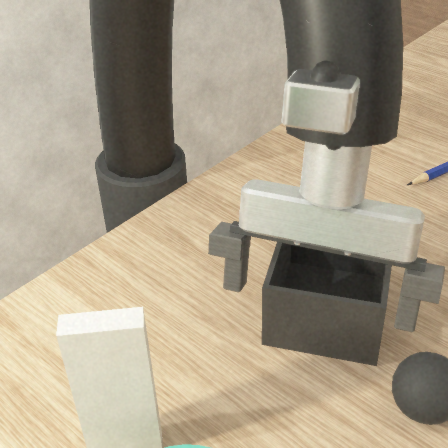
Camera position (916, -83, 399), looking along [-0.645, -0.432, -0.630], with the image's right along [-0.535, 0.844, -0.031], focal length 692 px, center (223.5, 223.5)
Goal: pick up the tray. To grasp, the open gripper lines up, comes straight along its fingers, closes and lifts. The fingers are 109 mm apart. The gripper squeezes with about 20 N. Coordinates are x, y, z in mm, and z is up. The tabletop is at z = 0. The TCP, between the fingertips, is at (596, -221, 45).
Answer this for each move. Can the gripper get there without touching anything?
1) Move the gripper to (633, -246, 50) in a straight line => No
